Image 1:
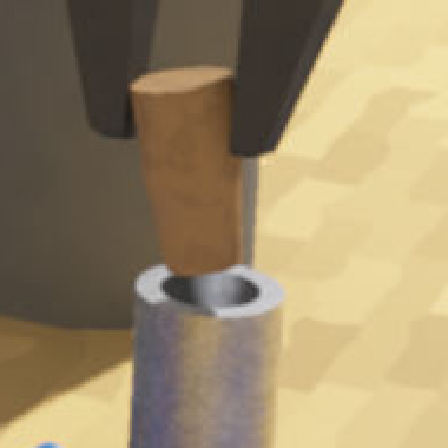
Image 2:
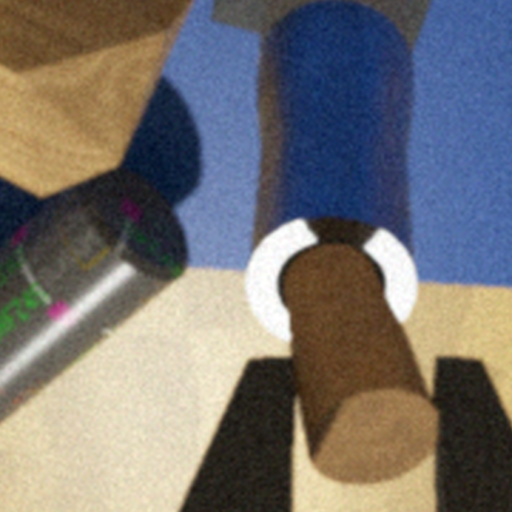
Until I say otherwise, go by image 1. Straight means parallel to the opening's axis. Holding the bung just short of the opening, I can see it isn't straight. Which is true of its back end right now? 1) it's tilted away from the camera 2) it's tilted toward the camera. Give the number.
1

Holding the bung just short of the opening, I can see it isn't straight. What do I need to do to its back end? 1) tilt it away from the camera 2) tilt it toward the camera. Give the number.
2

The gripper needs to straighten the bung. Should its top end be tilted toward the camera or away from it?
toward

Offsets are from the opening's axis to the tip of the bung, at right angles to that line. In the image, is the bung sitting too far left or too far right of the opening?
Left

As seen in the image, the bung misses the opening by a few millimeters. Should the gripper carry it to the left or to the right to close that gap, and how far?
To the right, 1.0 mm

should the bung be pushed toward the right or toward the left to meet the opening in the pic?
toward the right

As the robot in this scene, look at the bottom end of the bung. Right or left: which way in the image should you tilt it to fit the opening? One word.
left

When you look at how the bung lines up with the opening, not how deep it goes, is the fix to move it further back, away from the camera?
Yes

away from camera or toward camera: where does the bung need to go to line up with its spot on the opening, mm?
away from camera, 4.9 mm
